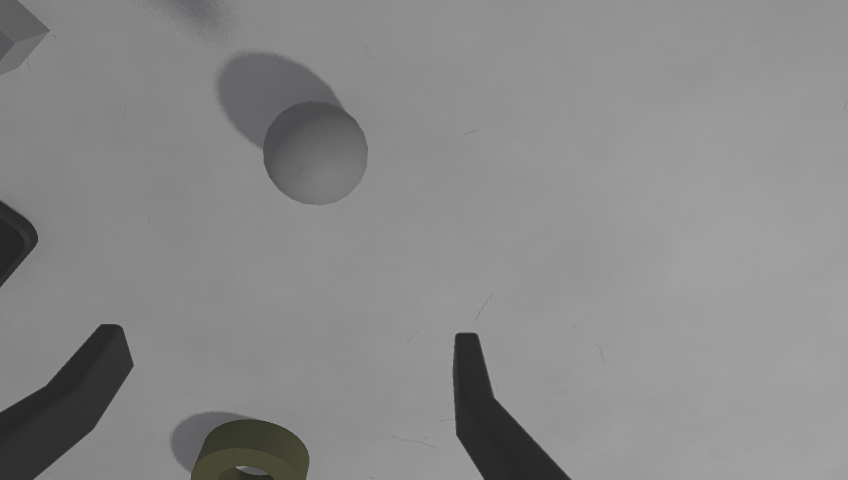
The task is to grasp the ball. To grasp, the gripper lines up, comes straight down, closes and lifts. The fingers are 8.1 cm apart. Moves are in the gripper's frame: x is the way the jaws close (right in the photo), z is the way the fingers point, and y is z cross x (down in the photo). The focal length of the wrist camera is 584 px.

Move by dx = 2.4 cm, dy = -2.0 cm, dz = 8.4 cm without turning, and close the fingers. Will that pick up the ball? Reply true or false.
false
